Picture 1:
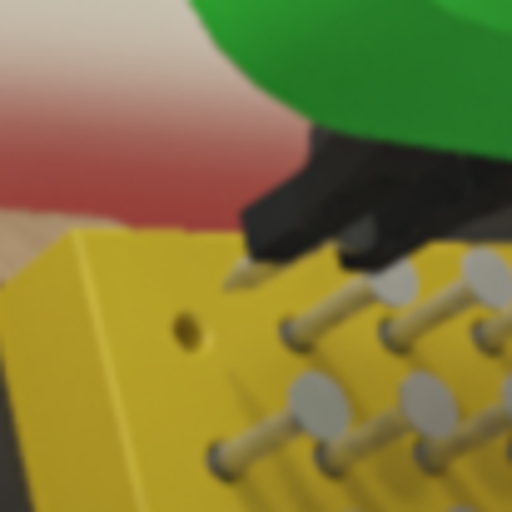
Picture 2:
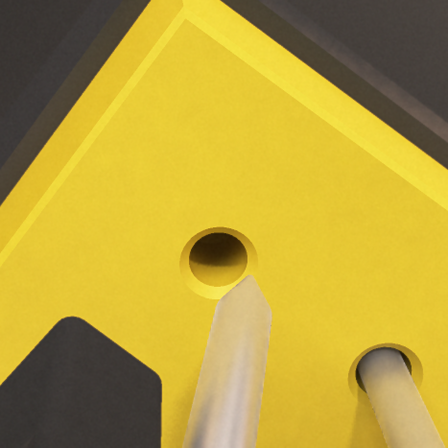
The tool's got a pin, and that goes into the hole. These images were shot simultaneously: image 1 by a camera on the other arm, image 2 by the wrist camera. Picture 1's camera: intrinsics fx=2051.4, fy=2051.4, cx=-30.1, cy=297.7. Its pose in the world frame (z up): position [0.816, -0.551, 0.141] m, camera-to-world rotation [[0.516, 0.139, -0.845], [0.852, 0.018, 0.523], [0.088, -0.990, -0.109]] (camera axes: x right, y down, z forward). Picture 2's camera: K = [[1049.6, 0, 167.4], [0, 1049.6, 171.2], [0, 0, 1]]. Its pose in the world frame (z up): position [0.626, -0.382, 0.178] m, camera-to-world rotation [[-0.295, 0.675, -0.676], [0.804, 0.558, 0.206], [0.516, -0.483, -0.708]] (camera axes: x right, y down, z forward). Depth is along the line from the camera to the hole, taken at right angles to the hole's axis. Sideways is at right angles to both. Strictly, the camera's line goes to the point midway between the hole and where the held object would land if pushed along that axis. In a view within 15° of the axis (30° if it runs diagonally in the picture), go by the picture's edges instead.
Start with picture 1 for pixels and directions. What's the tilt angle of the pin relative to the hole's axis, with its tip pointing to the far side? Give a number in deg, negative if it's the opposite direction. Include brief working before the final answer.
If it were straight, the pin would be seen about 45° from end-on
It's seen about 35° from end-on
Its tail end leans 45 - 35 = 10° to the near side, so its tip points to the far side
Answer: +10
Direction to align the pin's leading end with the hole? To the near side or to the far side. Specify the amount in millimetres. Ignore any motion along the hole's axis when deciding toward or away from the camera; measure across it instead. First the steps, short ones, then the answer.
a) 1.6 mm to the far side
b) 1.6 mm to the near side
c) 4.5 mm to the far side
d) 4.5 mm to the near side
Picture 1: tip at [222, 289], hole at [192, 333]
Picture 2: tip at [250, 278], hole at [218, 263]
Let g be the gap along the axis, d the offset away from picture 1's camera, and s the offset downward in picture 1
s ≈ -3.0 mm
In picture 1 it looks 7.7 mm out along the axis: 0.69 g + 0.73 d = 7.7
In picture 2 it looks 2.5 mm across the axis (right is positive): 0.95 d - 0.32 s = 2.5
Solving: g = 9.4 mm, d = 1.6 mm
Answer: b
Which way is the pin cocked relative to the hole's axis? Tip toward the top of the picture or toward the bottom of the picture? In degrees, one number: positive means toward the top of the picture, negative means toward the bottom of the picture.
+3
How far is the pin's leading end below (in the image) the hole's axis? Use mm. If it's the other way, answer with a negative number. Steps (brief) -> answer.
Tip at [222, 289], hole at [192, 333]
Gap along the axis ≈ 9.5 mm
Pushed straight in, it lands at [188, 313]
Its miss has a component of 19.0 px toward the top of the picture
Scale that way ≈ 6.33 px/mm
Offset = 19.0 / 6.33 = 3.0 mm
Answer: -3.0
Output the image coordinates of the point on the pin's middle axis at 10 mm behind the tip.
[256, 269]
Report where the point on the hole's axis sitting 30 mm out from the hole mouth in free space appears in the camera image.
[309, 253]
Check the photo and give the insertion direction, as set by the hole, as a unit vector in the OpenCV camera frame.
[-0.48, 0.41, 0.78]
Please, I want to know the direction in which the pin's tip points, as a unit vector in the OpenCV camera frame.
[-0.40, 0.29, 0.87]
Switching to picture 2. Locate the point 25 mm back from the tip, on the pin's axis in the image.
[220, 439]
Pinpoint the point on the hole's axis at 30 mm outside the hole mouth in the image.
[247, 432]
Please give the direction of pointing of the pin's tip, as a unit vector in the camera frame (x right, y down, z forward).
[0.15, -0.34, 0.93]
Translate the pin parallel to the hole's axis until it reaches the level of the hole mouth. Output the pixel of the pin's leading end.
[240, 238]
